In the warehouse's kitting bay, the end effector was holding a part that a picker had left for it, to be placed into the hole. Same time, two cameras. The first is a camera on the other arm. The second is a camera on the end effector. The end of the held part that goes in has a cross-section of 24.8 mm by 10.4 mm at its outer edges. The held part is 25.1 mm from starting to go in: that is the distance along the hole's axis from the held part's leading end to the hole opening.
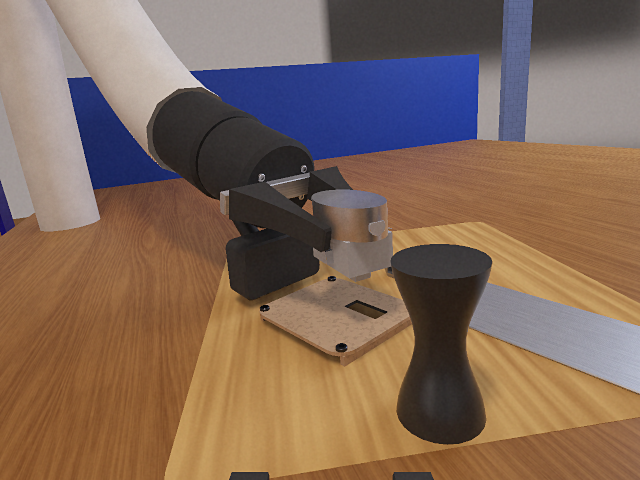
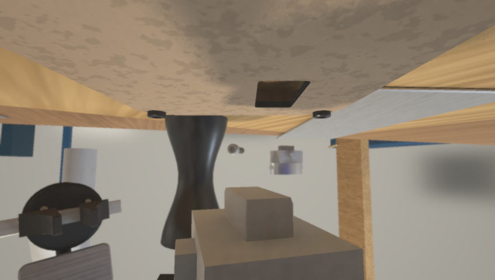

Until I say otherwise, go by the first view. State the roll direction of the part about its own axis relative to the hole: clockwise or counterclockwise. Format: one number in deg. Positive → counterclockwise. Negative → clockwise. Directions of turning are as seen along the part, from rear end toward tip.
-15
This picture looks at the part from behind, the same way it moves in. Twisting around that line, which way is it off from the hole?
Clockwise.
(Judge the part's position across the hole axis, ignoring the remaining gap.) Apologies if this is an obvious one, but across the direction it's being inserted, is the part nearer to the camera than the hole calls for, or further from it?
nearer
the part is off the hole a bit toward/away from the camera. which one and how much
toward, 3.0 mm
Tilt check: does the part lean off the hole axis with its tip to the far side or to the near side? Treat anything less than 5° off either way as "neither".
neither
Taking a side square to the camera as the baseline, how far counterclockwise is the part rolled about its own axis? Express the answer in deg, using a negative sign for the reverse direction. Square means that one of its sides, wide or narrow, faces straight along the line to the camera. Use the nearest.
+29
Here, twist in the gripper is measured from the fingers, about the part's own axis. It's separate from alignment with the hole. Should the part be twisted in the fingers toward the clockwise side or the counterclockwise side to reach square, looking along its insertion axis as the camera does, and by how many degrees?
the counterclockwise side, 15 degrees
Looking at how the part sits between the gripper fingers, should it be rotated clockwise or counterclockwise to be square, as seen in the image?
Counterclockwise
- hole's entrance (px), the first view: (365, 309)
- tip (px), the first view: (352, 273)
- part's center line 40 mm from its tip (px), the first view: (347, 206)
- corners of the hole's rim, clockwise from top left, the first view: (343, 306), (356, 299), (388, 311), (375, 319)
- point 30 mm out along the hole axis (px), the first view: (362, 263)
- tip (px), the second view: (253, 191)
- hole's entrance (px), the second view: (277, 96)
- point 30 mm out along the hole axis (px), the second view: (278, 209)
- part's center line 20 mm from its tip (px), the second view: (253, 274)
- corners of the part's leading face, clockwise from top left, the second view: (225, 187), (257, 186), (291, 197), (246, 199)
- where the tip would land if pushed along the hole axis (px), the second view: (252, 94)
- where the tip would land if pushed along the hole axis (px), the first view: (355, 311)
